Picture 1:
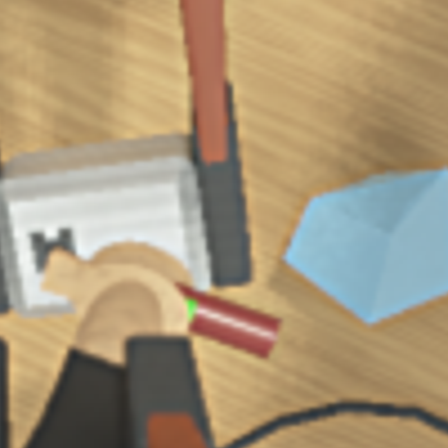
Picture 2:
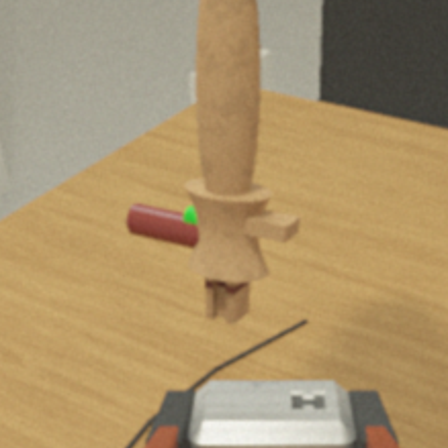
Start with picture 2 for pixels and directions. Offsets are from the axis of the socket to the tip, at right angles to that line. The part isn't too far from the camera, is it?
No, it isn't.
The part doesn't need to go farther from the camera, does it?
Yes, it does.
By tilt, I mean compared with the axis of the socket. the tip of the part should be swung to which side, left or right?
right
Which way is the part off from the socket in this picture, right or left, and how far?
Left, 12.2 mm
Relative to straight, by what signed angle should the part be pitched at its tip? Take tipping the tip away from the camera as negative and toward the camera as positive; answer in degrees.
+5°
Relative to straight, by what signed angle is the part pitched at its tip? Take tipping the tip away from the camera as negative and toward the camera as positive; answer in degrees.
-5°
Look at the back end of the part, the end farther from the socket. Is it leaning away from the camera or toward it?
Toward it
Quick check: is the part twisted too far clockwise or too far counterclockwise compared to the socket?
clockwise
